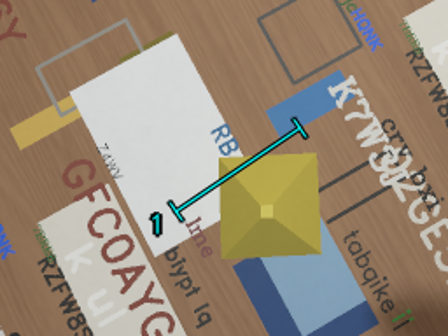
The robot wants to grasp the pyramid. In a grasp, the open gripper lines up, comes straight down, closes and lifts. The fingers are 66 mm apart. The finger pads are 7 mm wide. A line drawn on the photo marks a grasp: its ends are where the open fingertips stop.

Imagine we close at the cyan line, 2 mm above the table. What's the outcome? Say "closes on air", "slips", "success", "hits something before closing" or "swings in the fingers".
slips
